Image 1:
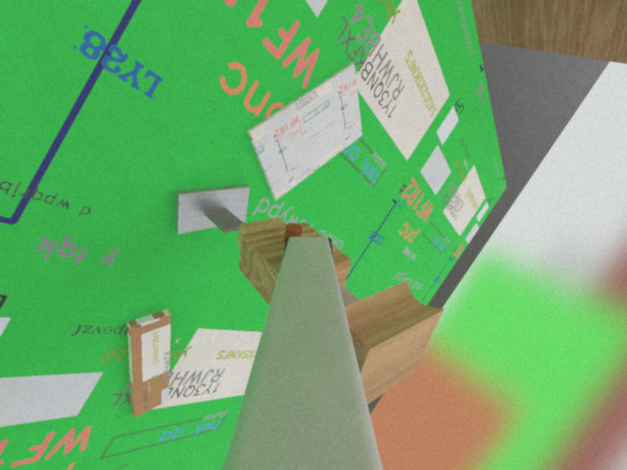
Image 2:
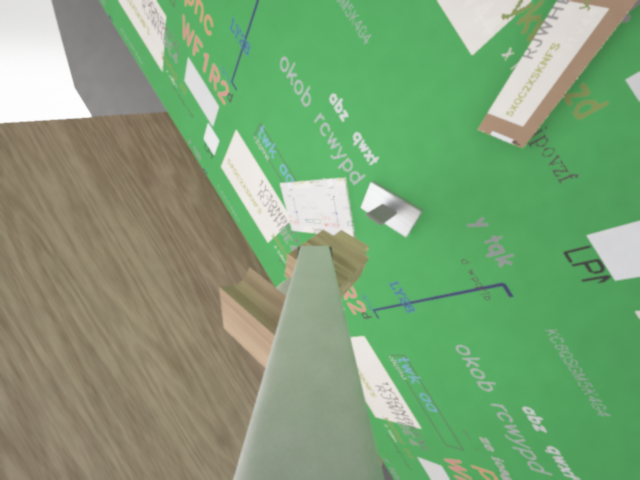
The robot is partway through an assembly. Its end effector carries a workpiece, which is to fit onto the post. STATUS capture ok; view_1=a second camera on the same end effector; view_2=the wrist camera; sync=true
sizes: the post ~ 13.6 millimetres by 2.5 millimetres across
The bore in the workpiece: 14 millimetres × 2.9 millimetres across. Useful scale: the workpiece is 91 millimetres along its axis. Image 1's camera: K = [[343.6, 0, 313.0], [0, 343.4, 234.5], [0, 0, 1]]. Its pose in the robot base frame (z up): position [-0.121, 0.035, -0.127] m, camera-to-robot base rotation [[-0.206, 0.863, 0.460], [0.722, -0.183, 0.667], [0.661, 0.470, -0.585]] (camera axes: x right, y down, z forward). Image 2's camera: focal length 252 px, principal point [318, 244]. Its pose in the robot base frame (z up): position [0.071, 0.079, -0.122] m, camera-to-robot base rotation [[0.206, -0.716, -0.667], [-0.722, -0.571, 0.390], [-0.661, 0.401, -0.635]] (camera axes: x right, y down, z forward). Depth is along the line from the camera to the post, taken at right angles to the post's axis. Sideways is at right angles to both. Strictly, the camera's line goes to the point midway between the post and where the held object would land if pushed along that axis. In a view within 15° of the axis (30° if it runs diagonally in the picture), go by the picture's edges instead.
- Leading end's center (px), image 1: [258, 230]
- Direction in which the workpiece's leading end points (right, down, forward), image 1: [-0.59, -0.49, 0.64]
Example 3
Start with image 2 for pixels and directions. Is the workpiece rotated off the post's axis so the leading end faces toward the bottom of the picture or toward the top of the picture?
Up
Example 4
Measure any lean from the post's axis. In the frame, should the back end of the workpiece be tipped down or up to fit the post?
up
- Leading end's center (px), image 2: [352, 243]
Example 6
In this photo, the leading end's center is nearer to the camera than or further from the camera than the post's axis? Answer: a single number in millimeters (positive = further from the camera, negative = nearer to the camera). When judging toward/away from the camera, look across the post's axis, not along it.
9
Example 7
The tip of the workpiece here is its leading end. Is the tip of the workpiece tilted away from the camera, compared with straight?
Yes
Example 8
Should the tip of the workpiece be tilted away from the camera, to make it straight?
No
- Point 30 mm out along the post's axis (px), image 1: [267, 256]
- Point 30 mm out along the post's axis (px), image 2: [349, 235]
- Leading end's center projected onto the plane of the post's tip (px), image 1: [235, 211]
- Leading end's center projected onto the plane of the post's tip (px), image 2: [369, 231]
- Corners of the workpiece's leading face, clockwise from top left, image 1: [238, 224], [279, 217], [276, 236], [237, 244]
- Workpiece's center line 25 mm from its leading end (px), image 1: [286, 257]
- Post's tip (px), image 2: [373, 219]
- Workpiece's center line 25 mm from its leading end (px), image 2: [332, 261]
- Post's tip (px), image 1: [235, 228]
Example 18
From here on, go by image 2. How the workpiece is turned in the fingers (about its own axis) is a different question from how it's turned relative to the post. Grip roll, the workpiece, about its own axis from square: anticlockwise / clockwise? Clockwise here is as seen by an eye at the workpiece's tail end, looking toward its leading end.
Clockwise
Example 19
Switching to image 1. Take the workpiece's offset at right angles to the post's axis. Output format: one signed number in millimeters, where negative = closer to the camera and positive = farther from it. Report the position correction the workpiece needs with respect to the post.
8
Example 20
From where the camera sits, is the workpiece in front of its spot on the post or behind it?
in front
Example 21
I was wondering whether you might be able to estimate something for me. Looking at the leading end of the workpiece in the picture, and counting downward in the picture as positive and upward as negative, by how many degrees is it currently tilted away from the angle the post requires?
-4°
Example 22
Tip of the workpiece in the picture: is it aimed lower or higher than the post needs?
higher
